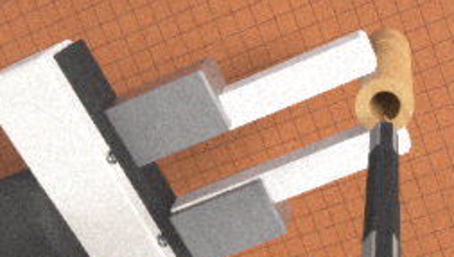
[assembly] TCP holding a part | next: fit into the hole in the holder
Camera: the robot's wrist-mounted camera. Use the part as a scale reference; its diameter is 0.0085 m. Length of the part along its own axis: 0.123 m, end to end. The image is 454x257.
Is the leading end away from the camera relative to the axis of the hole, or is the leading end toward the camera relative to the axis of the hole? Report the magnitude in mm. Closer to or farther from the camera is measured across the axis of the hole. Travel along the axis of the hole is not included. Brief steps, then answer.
Leading end at (384, 117), hole at (384, 106)
Gap along the axis ≈ 3.6 mm
Pushed straight in, it lands at (384, 113)
Its miss has a component of 6.8 px away from the camera
Scale that way ≈ 3.03 px/mm
Offset = 6.8 / 3.03 = 2.2 mm
Answer: away, 2.2 mm
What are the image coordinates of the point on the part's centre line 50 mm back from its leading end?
(382, 184)
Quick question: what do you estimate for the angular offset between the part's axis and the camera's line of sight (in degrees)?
20 degrees
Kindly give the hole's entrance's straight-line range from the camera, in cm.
24.0 cm
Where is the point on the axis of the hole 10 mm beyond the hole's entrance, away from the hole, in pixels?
(384, 117)
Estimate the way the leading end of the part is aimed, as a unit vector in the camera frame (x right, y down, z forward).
[0.03, -0.46, 0.89]
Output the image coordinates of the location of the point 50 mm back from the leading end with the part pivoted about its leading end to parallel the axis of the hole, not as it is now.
(382, 184)
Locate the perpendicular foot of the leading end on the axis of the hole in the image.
(384, 110)
